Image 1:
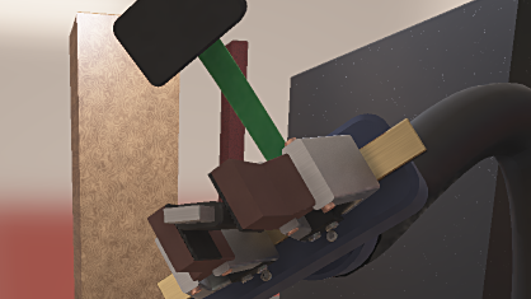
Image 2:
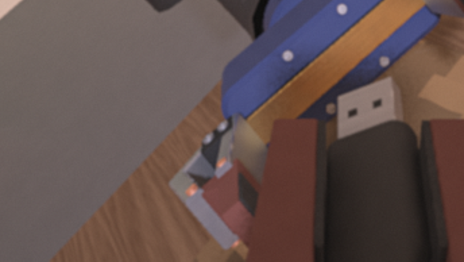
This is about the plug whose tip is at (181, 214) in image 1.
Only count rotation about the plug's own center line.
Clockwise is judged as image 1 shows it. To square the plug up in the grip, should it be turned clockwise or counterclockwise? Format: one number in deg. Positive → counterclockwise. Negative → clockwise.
28
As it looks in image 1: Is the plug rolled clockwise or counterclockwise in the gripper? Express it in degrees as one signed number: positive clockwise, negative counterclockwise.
28
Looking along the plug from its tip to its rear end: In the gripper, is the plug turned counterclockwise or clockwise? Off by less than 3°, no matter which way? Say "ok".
clockwise
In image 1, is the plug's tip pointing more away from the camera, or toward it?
toward
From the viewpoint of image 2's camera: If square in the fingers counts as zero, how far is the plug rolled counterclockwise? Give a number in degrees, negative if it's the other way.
28
